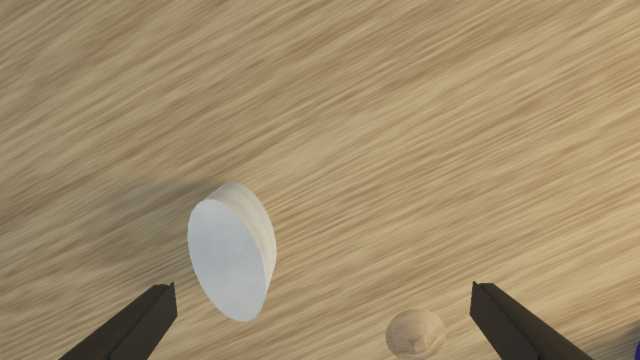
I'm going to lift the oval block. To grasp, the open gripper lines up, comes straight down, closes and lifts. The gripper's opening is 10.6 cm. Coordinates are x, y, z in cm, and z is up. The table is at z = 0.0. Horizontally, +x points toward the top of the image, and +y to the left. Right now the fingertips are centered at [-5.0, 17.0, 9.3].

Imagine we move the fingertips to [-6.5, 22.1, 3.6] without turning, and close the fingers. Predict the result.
It's held firmly, and lifts cleanly.

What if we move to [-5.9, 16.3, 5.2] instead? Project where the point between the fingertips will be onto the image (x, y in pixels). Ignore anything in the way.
[336, 268]
